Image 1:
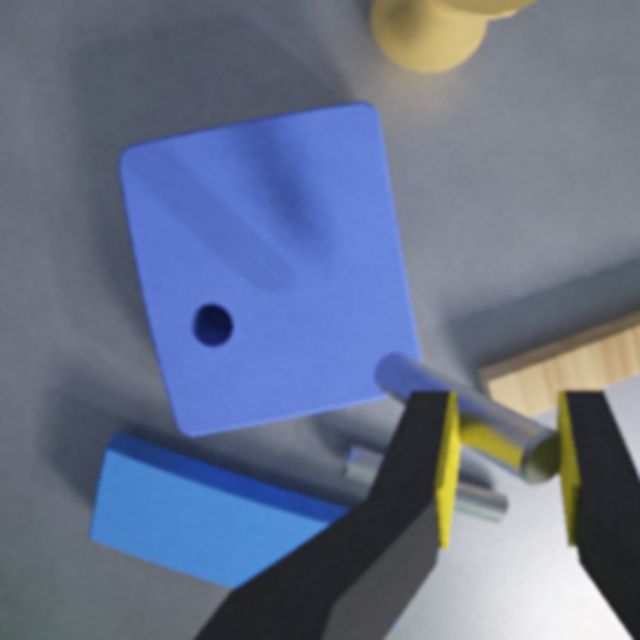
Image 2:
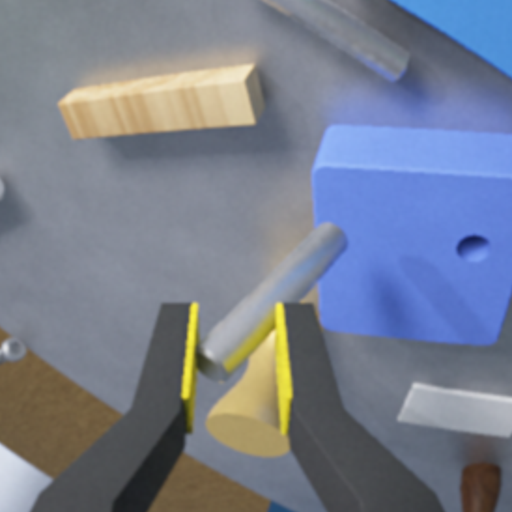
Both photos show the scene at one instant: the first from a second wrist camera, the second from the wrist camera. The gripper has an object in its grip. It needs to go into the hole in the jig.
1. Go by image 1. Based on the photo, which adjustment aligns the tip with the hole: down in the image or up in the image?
up
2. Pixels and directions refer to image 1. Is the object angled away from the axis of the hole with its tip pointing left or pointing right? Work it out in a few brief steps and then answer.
Tip at [392, 372]
50 mm back along its center line: [546, 460]
If it were straight, that would be at [440, 470]
The difference has a component of 112.7 px right
At about 6.77 px/mm, that's 112.7 / 6.77 = 16.6 mm
Its tail end leans asin(16.6 / 50) = 19° that way, so its tip points left
So: left
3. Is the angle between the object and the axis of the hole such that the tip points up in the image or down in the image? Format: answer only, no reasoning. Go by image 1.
up
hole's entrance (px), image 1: [212, 325]
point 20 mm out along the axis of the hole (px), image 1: [197, 345]
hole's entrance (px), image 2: [473, 248]
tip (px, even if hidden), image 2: [333, 236]
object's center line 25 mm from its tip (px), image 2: [279, 294]
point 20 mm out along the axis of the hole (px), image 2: [475, 300]
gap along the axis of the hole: 16.3 mm
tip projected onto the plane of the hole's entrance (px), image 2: [343, 198]
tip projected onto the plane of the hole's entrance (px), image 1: [383, 353]
